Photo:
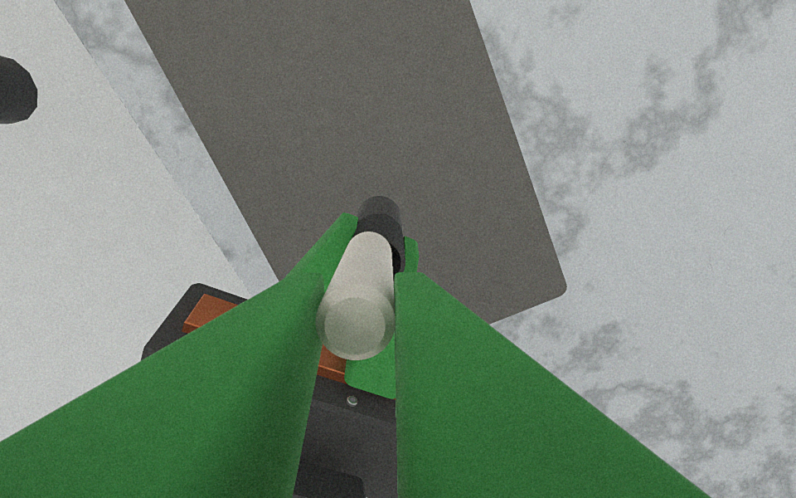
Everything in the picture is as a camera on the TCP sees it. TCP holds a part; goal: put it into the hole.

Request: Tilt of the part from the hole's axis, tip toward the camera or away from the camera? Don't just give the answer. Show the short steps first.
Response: Tip at (369, 253)
50 mm back along its center line: (361, 294)
If it were straight, that would be at (361, 330)
The difference has a component of 33.5 px toward the camera
At about 3.69 px/mm, that's 33.5 / 3.69 = 9.1 mm
Its tail end leans asin(9.1 / 50) = 10° that way, so its tip points away from the camera
So: Away

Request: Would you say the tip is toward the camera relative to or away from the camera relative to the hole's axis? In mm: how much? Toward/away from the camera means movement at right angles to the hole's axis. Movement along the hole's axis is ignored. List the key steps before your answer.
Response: Tip at (369, 253), hole at (376, 262)
Gap along the axis ≈ 5.8 mm
Pushed straight in, it lands at (369, 247)
Its miss has a component of 15.1 px toward the camera
Scale that way ≈ 2.58 px/mm
Offset = 15.1 / 2.58 = 5.9 mm
So: Toward, 5.9 mm

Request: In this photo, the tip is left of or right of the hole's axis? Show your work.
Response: Tip at (369, 253), hole at (376, 262)
Gap along the axis ≈ 5.8 mm
Pushed straight in, it lands at (369, 247)
Its miss has a component of 8.0 px left
Scale that way ≈ 2.78 px/mm
Offset = 8.0 / 2.78 = 2.9 mm
So: Left
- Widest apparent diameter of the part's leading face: 33 px
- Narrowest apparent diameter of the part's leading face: 32 px
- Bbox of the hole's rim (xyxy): [351, 239, 401, 284]
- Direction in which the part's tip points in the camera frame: [-0.03, -0.19, 0.98]
